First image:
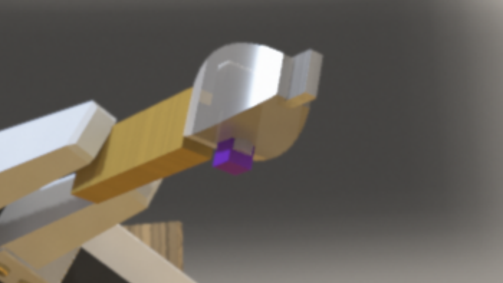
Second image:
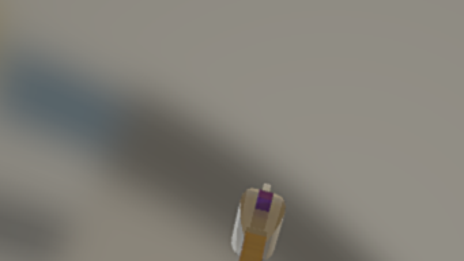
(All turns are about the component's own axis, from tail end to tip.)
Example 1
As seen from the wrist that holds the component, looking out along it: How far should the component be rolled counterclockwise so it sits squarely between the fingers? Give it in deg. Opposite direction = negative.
17
